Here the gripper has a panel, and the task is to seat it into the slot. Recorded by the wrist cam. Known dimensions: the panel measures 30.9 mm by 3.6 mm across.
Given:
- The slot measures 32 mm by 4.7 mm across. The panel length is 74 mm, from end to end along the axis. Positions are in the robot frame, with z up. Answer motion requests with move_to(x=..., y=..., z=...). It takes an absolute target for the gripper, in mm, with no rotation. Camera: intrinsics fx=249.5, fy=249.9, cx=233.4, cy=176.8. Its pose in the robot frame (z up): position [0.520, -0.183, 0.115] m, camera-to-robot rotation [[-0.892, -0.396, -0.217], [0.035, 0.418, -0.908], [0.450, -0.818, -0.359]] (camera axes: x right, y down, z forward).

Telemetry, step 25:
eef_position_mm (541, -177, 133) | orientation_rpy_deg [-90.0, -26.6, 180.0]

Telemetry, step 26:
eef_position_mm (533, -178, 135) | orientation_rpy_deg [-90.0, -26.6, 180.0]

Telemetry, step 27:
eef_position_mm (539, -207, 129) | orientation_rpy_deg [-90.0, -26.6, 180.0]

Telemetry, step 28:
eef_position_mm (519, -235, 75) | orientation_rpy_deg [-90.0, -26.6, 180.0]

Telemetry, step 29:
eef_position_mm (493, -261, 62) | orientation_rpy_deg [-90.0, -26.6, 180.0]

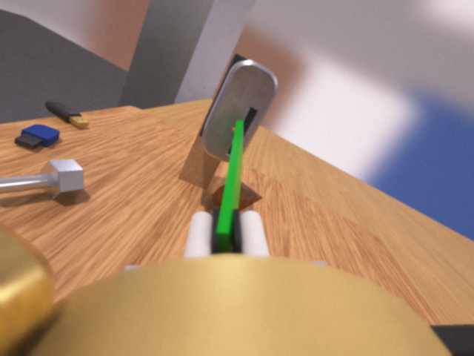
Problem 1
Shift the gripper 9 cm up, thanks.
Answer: move_to(x=493, y=-261, z=152)

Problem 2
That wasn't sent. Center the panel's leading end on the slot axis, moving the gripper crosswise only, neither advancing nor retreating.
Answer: move_to(x=493, y=-261, z=66)
